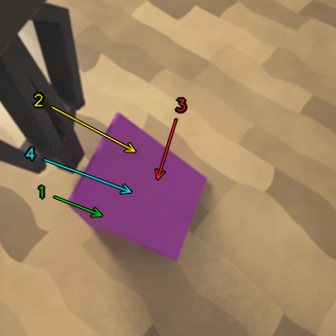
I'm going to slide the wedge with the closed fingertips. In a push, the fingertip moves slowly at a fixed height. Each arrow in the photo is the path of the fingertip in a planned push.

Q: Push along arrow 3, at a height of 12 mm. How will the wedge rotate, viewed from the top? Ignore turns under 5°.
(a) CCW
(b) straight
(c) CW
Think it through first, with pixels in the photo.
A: The push goes from [176, 119] to [157, 178].
In the photo, it goes mostly down.
The center of mass is at [135, 188].
The push's line passes right of the center of mass.
Pushing down, right of the center of mass, turns it clockwise.
Answer: c
